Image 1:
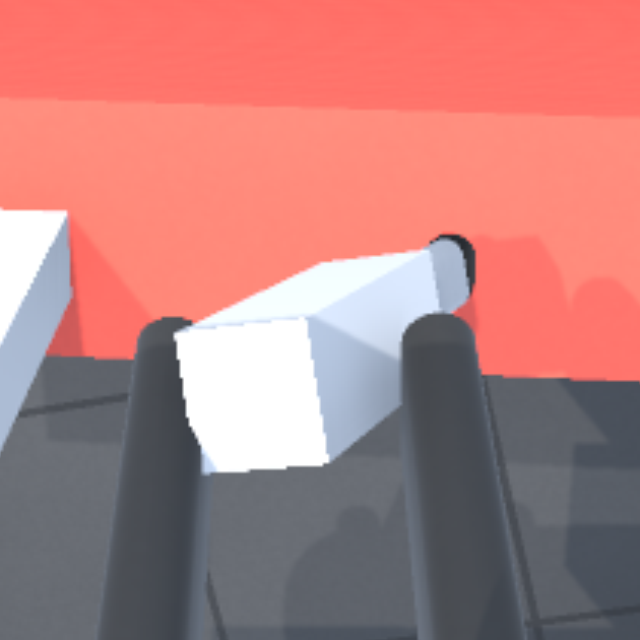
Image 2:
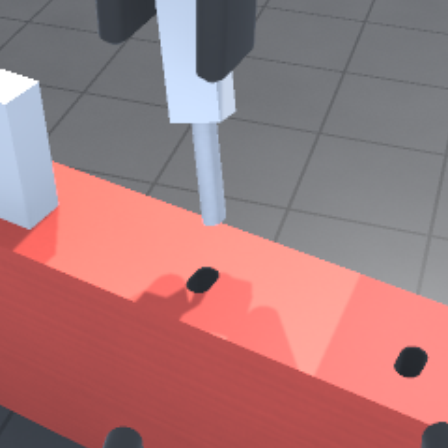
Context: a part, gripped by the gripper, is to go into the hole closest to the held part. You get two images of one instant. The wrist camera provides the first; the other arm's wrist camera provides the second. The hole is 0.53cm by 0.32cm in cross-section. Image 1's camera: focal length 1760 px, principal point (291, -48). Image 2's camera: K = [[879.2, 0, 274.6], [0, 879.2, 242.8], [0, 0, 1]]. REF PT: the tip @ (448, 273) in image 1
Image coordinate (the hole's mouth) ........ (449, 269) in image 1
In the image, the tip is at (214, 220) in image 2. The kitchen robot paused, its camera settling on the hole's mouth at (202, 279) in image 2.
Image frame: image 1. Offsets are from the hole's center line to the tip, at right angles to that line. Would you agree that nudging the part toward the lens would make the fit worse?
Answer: Yes

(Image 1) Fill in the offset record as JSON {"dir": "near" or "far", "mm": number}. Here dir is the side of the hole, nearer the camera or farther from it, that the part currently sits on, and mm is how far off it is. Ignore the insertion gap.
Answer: {"dir": "near", "mm": 3.6}

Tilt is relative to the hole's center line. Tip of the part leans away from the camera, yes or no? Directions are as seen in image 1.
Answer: Yes

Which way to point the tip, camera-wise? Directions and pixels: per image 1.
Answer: Toward the camera.

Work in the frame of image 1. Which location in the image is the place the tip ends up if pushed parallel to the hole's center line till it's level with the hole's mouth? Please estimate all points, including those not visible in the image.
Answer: (449, 222)

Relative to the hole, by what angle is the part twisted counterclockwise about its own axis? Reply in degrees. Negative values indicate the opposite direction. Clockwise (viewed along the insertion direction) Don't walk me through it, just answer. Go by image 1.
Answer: 13

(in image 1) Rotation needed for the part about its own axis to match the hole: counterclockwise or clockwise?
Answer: clockwise

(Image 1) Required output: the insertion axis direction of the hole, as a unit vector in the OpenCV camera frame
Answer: [0.09, -0.28, 0.96]

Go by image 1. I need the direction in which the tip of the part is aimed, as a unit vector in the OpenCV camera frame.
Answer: [0.35, 0.01, 0.94]

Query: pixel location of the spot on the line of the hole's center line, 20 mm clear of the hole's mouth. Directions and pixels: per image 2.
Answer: (199, 162)

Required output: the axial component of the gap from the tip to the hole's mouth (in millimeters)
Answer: 8.0 mm

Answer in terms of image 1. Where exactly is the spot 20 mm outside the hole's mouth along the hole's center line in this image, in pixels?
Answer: (447, 417)

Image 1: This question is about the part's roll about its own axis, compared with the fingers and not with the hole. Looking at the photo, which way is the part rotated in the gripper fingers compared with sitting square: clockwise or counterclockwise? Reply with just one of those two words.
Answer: counterclockwise

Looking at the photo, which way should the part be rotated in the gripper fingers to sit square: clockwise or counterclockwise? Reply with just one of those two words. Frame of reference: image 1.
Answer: clockwise

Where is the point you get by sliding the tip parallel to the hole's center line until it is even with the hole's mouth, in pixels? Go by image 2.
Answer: (215, 264)

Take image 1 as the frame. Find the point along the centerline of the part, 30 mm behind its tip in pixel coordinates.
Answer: (292, 371)

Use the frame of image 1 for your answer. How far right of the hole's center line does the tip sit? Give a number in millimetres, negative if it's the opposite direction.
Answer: -0.1

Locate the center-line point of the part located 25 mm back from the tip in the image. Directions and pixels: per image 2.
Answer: (194, 33)
